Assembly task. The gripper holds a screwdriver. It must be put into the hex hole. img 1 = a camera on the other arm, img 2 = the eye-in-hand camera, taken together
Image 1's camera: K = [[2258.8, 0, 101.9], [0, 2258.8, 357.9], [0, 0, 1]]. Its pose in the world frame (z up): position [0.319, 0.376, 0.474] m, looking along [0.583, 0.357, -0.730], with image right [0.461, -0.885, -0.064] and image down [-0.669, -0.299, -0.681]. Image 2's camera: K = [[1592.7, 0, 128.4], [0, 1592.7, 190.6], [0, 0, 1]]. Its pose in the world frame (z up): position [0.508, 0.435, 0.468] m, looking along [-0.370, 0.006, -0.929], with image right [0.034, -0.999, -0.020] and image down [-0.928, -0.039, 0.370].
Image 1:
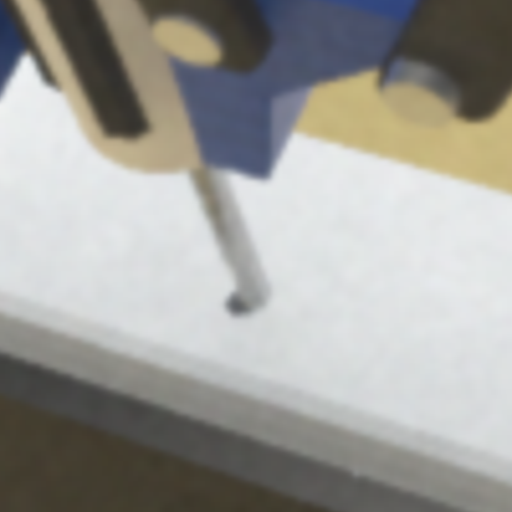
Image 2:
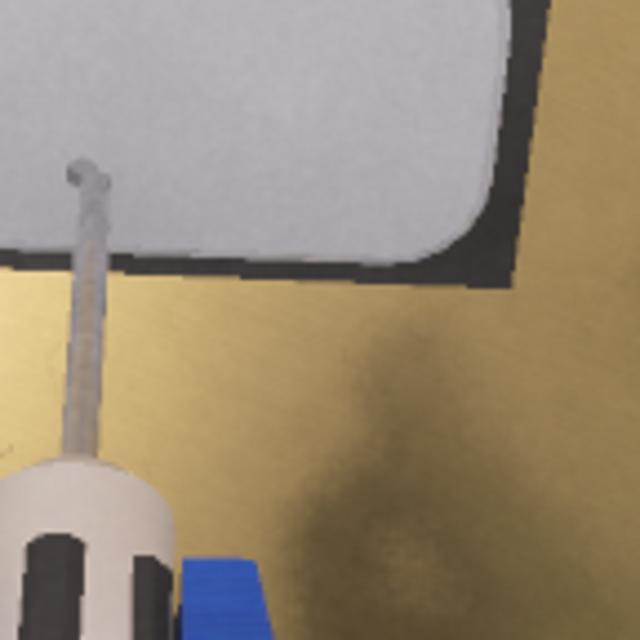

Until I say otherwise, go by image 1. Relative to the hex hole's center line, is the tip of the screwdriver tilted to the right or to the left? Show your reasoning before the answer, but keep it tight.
Tip at (256, 296)
30 mm back along its center line: (195, 144)
If it were straight, that would be at (251, 44)
The difference has a component of 57.3 px to the left
At about 12.19 px/mm, that's 57.3 / 12.19 = 4.7 mm
Its back end leans asin(4.7 / 30) = 9° that way, so its tip points to the right
Answer: Right

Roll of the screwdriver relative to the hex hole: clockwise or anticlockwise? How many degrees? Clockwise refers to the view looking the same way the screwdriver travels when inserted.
Can't tell exactly from this view: somewhere between 4° clockwise and 30° anticlockwise. A closer look or another angle would help.

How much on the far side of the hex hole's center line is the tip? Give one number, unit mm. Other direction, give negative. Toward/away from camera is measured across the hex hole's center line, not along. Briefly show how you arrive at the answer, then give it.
Image 1: tip at (256, 296), hex hole at (242, 303)
Image 2: tip at (95, 179), hex hole at (81, 173)
Let g be the gap along the axis, d the offset away from image 1's camera, and s the offset to the right in image 1
s ≈ 1.3 mm
In image 1 it looks 0.6 mm out along the axis: 0.7 g + 0.72 d = 0.6
In image 2 it looks 0.4 mm out along the axis: 0.36 g - 0.79 d - 0.49 s = 0.4
Solving: g = 1.5 mm, d = -0.6 mm
Answer: -0.6

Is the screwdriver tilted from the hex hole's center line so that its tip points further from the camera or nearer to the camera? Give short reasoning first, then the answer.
Tip at (256, 296)
30 mm back along its center line: (195, 144)
If it were straight, that would be at (251, 44)
The difference has a component of 79.1 px nearer to the camera
At about 7.94 px/mm, that's 79.1 / 7.94 = 10.0 mm
Its back end leans asin(10.0 / 30) = 19° that way, so its tip points further from the camera
Answer: Further
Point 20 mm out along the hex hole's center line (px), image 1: (238, 143)
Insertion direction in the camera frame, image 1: [0.06, 0.68, 0.73]
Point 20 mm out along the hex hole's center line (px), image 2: (70, 256)
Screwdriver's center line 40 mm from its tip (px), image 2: (75, 522)
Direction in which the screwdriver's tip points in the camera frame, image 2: [0.03, -0.68, 0.73]
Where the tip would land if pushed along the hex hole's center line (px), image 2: (96, 174)
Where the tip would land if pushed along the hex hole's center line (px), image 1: (256, 308)
